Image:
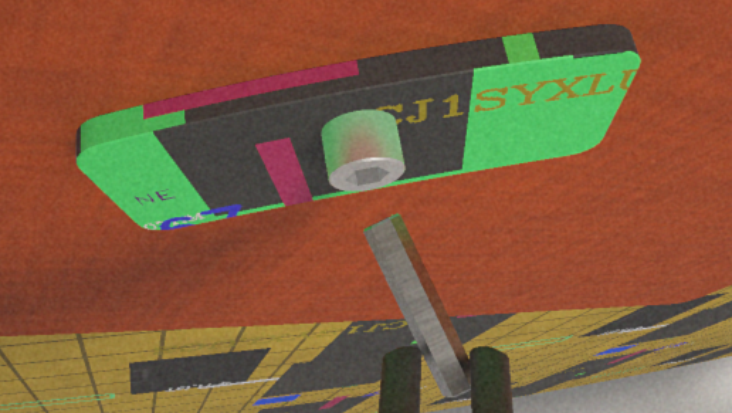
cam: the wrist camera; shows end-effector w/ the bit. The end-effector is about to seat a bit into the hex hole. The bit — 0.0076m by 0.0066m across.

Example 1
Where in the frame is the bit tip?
(380, 220)

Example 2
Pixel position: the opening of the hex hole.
(367, 176)

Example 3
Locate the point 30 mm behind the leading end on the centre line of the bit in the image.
(449, 364)

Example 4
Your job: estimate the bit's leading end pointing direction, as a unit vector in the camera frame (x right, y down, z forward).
[-0.42, -0.89, -0.15]

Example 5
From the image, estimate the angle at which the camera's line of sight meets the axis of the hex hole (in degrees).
67°

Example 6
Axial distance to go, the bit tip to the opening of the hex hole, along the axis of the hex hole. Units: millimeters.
8.5 mm

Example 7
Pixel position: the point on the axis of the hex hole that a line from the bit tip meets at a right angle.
(375, 218)

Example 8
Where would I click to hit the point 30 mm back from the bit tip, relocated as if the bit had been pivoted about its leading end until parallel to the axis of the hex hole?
(411, 380)

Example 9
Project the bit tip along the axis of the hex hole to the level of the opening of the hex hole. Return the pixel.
(372, 179)

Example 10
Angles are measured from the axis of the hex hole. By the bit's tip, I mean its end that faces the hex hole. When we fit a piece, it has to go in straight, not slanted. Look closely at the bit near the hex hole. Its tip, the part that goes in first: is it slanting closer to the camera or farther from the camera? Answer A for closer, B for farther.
A

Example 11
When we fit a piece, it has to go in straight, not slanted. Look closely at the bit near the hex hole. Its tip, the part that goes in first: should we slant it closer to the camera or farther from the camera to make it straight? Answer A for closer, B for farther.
B

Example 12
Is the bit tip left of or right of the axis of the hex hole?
right

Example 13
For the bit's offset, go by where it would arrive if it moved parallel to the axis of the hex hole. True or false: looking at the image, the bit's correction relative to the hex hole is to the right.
False

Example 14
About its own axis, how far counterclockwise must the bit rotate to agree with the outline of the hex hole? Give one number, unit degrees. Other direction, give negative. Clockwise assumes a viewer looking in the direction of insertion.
-6

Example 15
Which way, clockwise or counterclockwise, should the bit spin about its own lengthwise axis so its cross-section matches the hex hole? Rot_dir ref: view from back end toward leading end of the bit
clockwise

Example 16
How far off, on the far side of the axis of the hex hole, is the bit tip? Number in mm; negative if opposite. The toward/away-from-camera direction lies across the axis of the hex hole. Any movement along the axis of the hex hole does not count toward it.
1.8
